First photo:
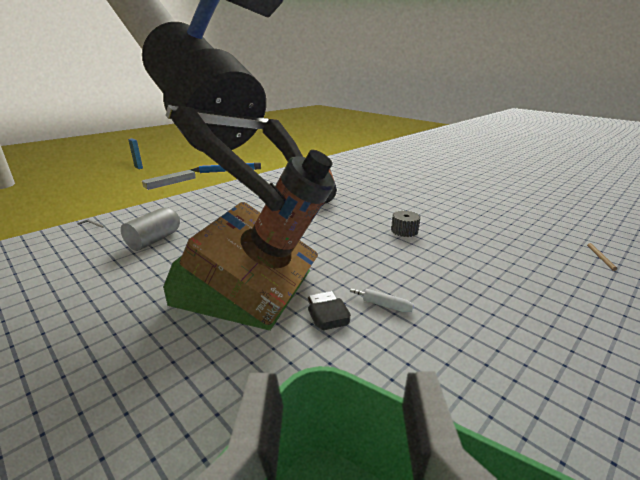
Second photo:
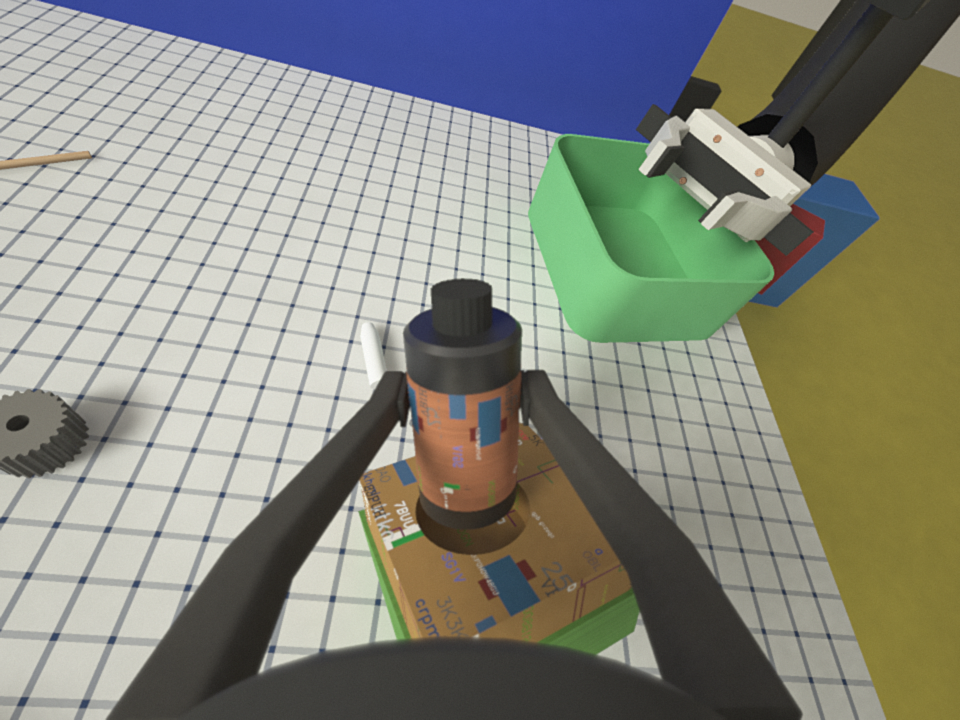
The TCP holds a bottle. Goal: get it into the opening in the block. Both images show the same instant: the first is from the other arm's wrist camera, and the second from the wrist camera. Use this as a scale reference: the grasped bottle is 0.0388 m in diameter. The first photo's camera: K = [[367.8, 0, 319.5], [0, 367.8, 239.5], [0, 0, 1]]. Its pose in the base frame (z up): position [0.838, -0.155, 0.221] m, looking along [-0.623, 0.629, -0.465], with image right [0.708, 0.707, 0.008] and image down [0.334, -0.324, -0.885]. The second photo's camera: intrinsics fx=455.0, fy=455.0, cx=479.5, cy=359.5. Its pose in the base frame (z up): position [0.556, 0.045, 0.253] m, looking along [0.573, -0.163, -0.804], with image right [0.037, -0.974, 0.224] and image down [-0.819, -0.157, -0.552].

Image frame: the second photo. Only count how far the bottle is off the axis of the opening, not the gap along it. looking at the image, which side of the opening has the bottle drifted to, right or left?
left

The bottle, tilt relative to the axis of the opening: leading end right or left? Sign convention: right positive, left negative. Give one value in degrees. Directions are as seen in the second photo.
0.4

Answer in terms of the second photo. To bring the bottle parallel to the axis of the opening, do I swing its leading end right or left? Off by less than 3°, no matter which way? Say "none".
none
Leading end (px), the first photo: (271, 241)
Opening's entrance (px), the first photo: (266, 247)
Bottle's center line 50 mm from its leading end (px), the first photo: (297, 197)
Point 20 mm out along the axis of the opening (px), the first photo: (276, 230)
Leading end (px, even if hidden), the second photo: (468, 494)
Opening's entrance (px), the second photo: (472, 506)
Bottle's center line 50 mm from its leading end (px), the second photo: (464, 389)
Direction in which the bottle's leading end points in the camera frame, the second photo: [0.01, 0.88, 0.48]
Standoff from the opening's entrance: 6.6 mm
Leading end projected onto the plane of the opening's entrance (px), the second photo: (468, 506)
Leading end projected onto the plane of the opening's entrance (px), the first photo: (268, 247)

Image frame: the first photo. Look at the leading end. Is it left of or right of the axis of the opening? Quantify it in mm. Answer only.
Right, 1.0 mm
